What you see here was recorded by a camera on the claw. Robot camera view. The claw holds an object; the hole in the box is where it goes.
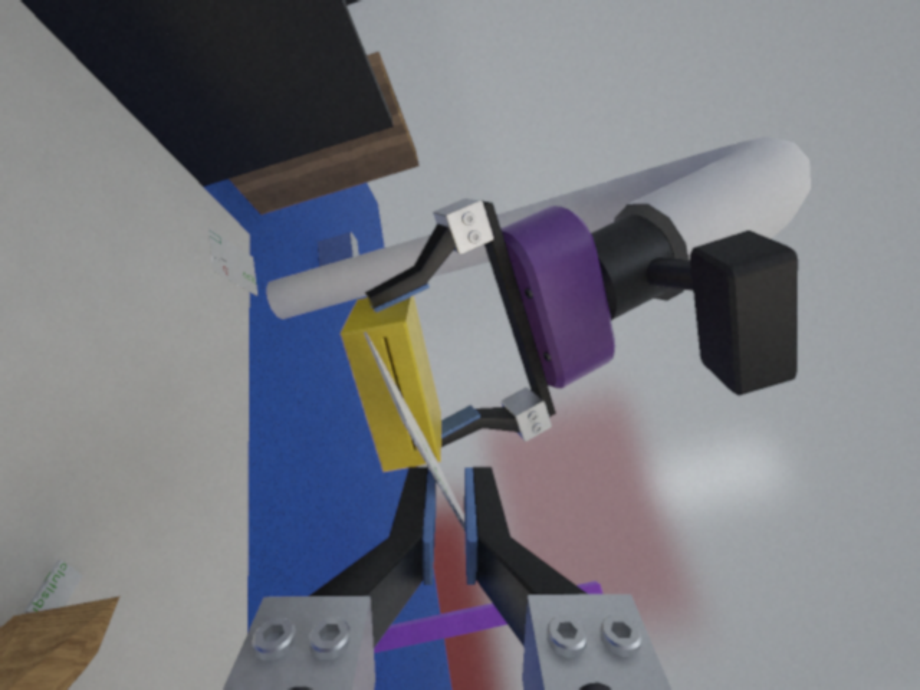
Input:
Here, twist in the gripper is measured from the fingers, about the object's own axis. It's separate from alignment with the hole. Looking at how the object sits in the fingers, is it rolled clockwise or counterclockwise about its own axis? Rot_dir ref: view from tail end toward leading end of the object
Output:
Counterclockwise
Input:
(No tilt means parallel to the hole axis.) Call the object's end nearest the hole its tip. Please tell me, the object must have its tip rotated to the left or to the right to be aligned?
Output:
To the right.
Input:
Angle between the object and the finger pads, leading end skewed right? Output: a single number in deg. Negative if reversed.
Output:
-15
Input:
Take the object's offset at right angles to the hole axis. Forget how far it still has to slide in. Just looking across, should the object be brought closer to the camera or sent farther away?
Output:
farther away
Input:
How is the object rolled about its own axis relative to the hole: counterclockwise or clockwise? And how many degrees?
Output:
Counterclockwise, 13°
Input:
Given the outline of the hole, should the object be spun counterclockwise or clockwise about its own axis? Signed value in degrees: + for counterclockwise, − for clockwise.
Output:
-13
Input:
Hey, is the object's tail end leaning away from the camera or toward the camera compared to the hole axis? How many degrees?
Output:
Toward, 12°
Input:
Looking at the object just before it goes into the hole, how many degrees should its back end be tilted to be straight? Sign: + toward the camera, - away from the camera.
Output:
-12°
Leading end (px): (397, 390)
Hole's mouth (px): (400, 396)
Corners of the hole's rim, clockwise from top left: (383, 339), (386, 339), (416, 448), (412, 448)
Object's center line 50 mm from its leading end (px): (424, 446)
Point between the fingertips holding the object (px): (450, 486)
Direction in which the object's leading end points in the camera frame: [-0.29, -0.23, 0.93]
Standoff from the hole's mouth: 7.7 mm
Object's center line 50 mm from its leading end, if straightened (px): (382, 473)
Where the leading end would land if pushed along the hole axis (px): (399, 381)
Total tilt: 17°
